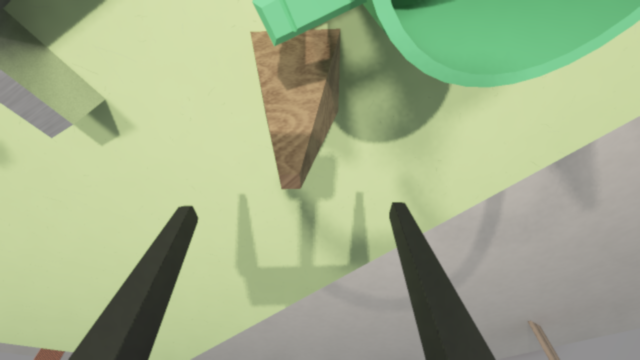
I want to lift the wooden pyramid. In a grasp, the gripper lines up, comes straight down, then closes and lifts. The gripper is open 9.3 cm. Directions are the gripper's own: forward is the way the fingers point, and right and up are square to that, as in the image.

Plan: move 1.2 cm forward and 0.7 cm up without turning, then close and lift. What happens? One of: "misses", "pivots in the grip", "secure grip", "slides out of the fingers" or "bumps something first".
misses
